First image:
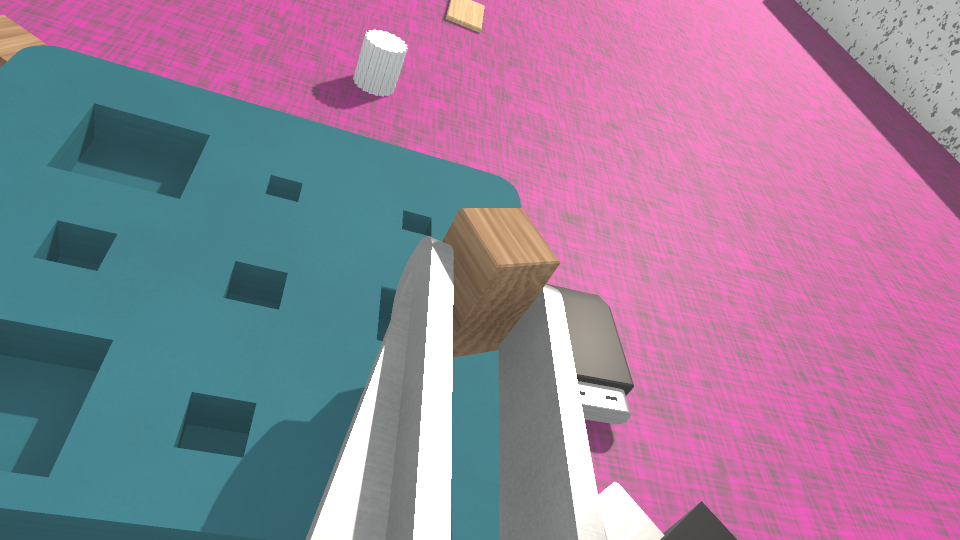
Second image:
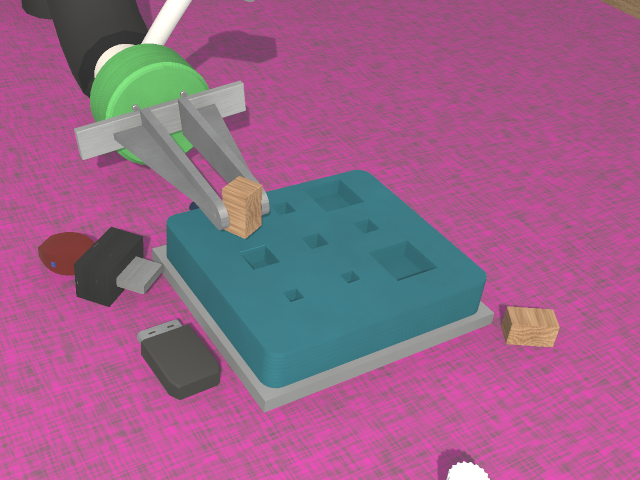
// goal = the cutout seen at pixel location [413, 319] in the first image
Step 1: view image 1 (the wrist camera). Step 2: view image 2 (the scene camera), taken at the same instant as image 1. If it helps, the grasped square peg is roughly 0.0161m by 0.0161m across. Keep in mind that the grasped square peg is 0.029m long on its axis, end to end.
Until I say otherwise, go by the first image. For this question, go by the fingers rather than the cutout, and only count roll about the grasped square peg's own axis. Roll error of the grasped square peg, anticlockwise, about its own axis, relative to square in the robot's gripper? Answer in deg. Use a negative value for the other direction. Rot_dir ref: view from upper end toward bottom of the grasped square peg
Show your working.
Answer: Across its bottom, its midline runs from (440, 300) to (470, 355)
Square in the fingers, that would run from (455, 301) to (454, 354)
So it's rolled about 28° anticlockwise
=> 28

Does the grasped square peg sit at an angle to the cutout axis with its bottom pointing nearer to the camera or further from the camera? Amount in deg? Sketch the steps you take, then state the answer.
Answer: If it were straight, the grasped square peg would be seen about 46° from end-on
It's seen about 47° from end-on
Its upper end leans 47 - 46 = 1° further from the camera, so its bottom points nearer to the camera
=> 1° nearer

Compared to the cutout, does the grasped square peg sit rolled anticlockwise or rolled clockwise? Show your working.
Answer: Across its bottom, its midline runs from (440, 300) to (470, 355)
Matched to the cutout, that would run from (454, 301) to (455, 354)
So it's rolled about 26° anticlockwise
=> Anticlockwise

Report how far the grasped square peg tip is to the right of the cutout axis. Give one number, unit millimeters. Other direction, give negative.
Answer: 9.5

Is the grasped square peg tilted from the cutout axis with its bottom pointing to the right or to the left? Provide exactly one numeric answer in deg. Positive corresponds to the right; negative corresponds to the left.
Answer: -3

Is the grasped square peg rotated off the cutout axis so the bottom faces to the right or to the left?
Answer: Left

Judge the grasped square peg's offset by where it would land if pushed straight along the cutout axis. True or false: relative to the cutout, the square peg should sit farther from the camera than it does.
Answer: True

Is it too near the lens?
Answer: Yes
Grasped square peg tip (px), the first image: (454, 327)
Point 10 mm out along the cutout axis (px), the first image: (426, 292)
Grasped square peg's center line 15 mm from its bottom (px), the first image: (482, 282)
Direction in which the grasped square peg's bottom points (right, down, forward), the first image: [-0.40, 0.68, 0.61]
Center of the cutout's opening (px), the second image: (259, 256)
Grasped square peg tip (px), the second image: (242, 227)
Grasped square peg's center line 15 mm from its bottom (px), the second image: (242, 206)
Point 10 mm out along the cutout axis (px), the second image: (260, 243)
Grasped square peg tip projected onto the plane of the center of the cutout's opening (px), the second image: (240, 247)
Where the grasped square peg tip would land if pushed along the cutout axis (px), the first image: (435, 365)

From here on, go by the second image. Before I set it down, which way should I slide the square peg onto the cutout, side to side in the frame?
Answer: Right

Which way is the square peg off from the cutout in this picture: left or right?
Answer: left
